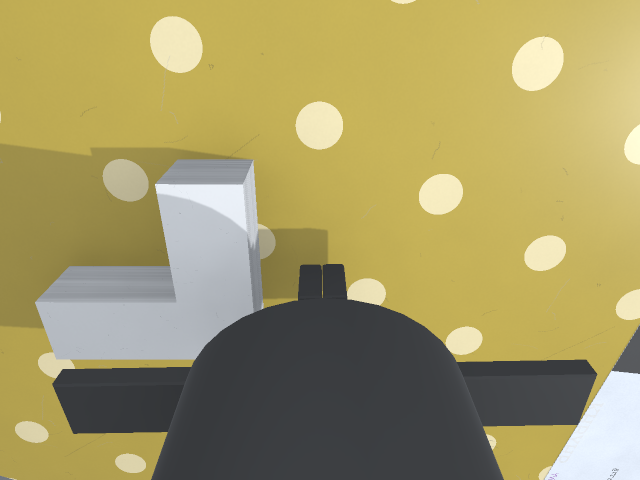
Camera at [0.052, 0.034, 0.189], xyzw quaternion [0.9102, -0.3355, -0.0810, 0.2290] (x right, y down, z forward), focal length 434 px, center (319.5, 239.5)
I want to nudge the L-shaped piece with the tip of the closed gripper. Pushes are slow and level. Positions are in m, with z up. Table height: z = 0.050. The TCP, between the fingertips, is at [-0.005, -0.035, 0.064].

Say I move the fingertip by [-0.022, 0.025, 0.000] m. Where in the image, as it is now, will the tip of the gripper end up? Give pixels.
[226, 284]

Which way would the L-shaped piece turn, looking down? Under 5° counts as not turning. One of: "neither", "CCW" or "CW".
neither

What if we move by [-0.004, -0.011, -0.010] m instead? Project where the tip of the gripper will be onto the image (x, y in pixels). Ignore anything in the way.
[332, 304]
